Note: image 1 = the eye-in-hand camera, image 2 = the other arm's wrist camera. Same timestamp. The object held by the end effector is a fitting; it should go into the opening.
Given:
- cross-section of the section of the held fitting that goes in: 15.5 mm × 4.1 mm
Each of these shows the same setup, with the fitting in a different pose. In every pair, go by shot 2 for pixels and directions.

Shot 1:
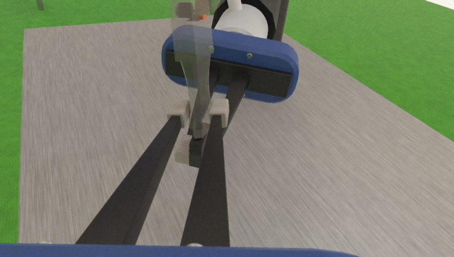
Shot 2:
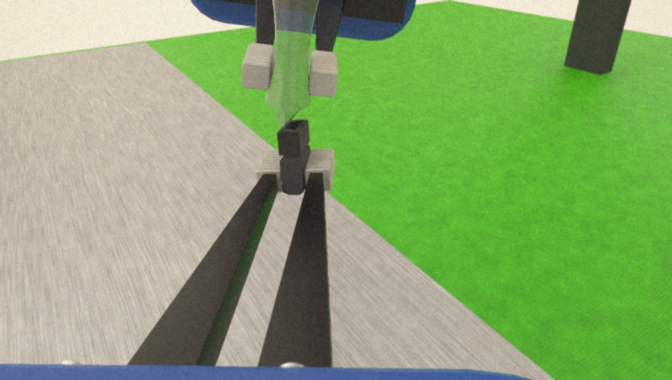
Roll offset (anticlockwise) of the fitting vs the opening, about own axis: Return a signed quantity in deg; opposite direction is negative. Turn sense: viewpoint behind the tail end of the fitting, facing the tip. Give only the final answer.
-11

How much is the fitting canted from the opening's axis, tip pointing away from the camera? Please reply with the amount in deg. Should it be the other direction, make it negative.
18

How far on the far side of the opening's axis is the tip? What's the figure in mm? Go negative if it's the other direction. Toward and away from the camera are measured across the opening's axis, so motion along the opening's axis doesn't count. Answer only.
2.1

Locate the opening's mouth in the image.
(293, 125)

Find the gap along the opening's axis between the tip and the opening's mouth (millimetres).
2.2

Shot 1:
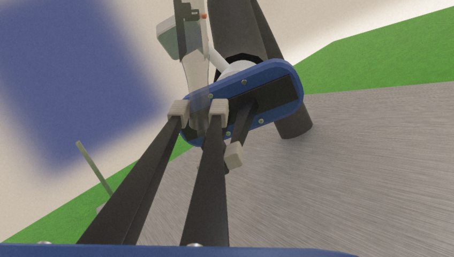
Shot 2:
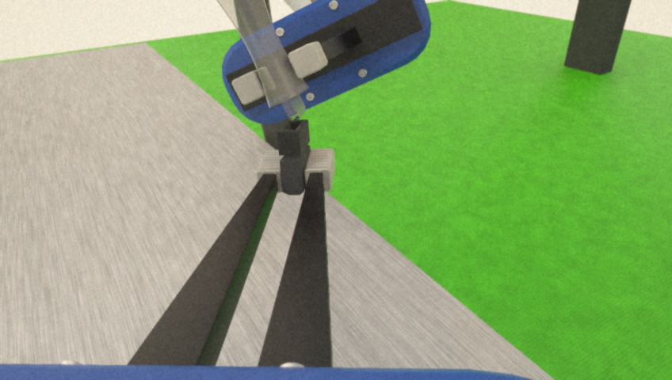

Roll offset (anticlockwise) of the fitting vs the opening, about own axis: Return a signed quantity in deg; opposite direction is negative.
1

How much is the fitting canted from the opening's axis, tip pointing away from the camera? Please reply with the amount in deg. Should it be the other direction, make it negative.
-5

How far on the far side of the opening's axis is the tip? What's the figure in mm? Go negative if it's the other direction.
-0.8

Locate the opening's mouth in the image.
(293, 125)

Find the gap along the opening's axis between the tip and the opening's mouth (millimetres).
3.0

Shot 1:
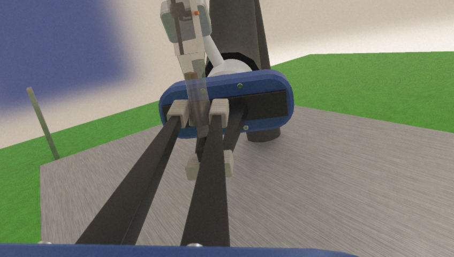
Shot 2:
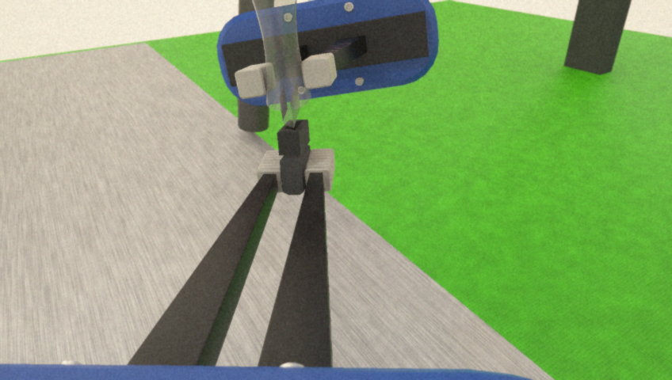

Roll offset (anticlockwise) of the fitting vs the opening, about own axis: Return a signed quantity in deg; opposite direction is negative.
1

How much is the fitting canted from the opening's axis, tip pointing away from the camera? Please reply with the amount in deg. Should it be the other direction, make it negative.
14

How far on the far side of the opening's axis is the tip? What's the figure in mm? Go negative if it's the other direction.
-1.7

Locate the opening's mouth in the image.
(293, 125)

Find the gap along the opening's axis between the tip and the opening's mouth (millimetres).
2.6

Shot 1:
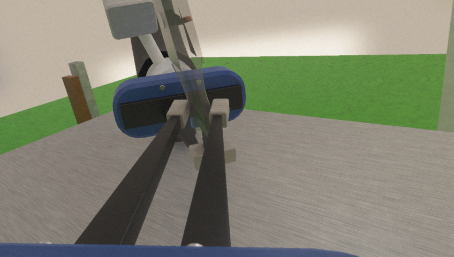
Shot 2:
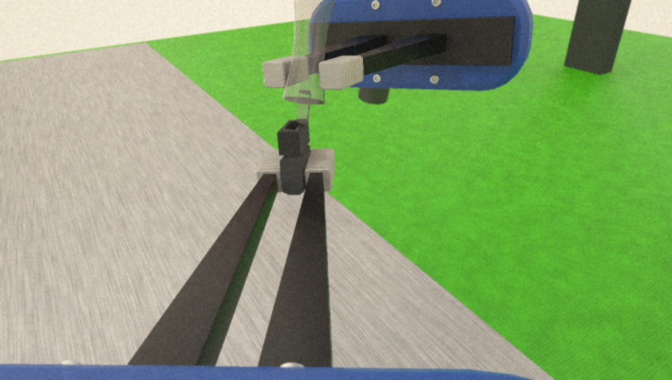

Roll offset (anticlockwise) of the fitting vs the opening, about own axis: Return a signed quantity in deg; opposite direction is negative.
10

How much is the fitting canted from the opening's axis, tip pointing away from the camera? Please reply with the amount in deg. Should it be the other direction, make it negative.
-2

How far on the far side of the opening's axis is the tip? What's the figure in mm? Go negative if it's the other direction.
2.4

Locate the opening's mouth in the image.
(293, 125)

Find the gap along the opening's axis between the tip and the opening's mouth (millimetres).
0.7

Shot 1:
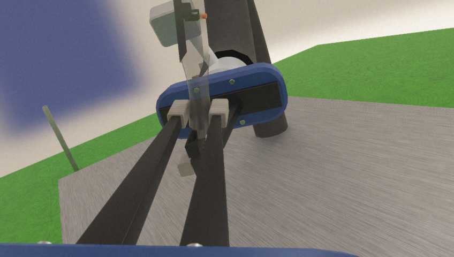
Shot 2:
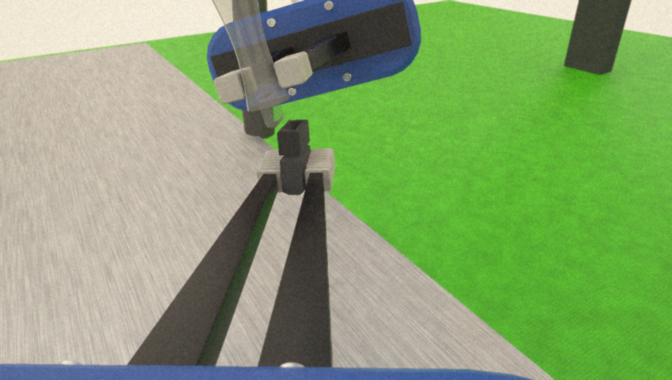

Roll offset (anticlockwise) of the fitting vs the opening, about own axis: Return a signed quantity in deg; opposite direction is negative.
1

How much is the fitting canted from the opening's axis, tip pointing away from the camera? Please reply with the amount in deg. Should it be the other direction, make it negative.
-2

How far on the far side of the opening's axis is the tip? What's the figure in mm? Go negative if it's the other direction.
1.6

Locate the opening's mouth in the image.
(293, 125)

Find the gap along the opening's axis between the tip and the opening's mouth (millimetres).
0.6

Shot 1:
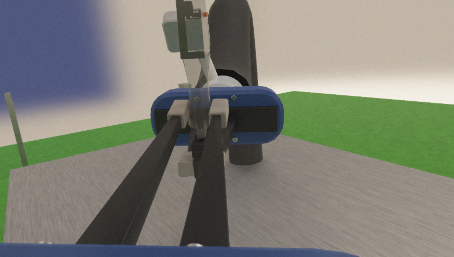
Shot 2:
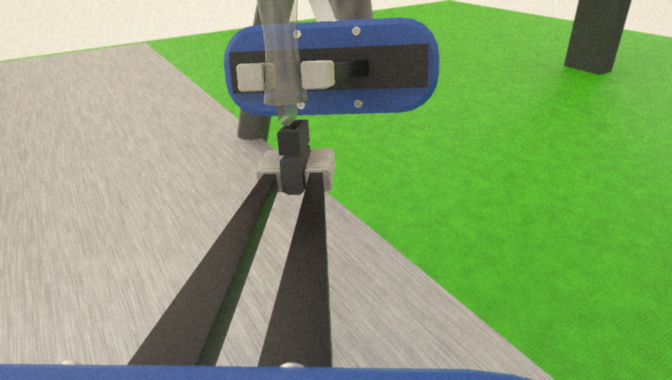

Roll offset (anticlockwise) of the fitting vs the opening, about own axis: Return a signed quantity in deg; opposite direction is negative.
0

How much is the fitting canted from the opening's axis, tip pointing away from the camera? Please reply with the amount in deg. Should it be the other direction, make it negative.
0

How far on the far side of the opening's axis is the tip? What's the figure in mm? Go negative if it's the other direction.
-0.7

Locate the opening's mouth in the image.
(293, 125)

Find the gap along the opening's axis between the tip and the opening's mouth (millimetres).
1.5
